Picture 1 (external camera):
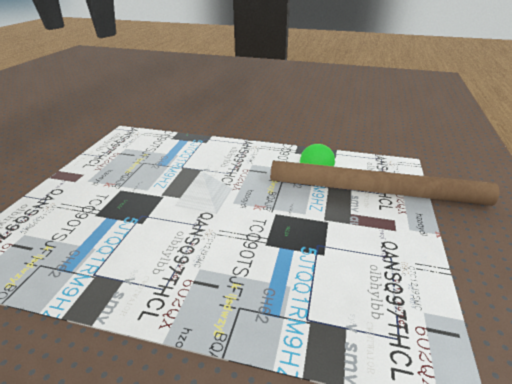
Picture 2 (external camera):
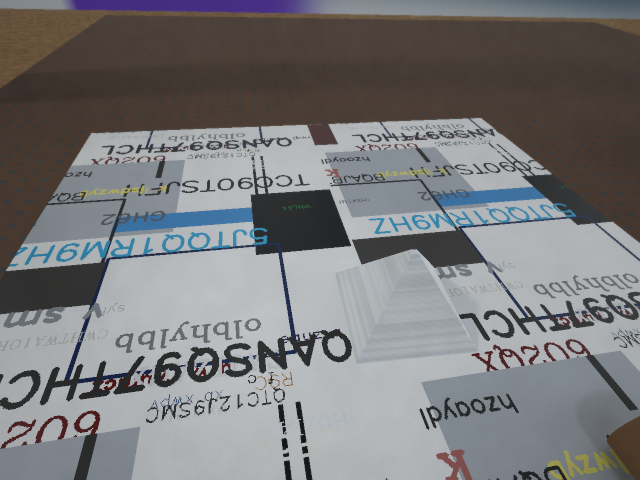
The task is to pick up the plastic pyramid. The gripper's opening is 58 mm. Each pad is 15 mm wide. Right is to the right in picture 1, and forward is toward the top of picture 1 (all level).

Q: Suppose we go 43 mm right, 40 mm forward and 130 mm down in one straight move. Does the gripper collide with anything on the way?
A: No.
